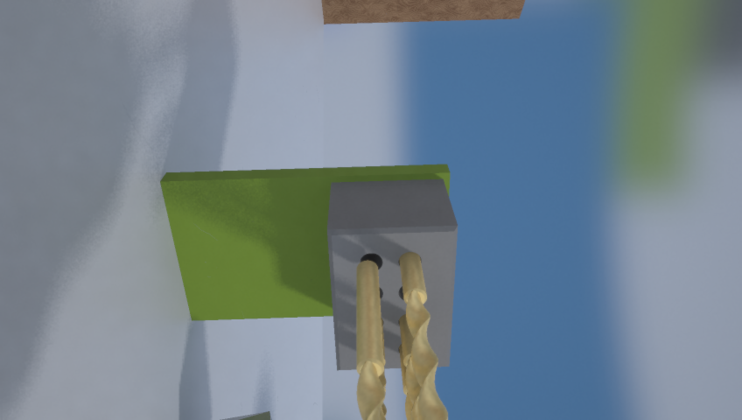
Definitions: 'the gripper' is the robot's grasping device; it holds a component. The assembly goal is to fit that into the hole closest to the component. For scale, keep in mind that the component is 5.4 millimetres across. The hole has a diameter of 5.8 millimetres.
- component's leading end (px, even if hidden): (367, 268)
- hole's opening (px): (371, 262)
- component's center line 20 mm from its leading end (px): (368, 321)
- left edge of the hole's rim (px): (359, 263)
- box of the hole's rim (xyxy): [359, 253, 382, 272]
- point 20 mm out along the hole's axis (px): (373, 313)
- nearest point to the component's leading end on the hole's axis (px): (371, 270)
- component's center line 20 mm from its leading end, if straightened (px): (368, 321)
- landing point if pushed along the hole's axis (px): (367, 260)
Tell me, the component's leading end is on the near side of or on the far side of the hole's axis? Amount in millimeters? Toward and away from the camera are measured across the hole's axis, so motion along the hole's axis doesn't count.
near side, 0.8 mm
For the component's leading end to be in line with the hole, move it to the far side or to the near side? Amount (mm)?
far side, 0.8 mm
